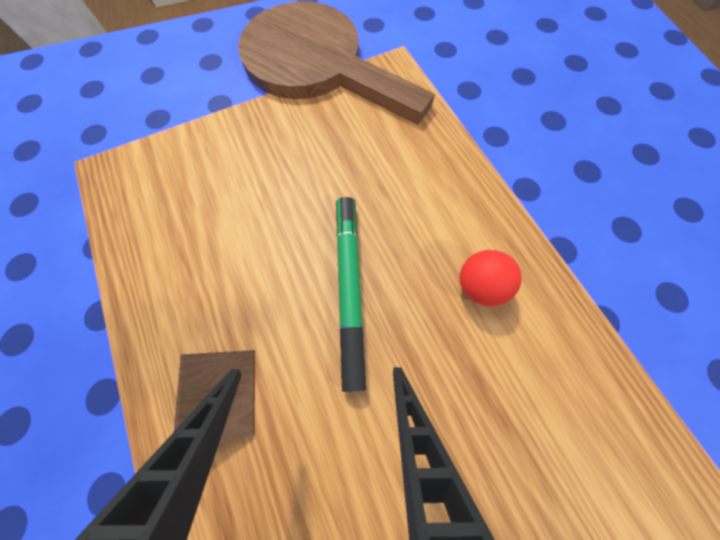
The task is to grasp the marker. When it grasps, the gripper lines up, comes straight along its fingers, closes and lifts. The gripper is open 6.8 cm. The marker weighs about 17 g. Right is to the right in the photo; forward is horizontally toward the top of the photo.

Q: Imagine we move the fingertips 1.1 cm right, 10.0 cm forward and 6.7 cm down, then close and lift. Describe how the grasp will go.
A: It's held firmly, and lifts cleanly.

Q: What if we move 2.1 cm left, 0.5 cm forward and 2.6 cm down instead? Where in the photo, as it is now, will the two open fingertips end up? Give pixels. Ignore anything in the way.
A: [221, 360] and [347, 359]

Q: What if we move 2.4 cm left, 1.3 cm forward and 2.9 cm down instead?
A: [220, 346] and [342, 345]
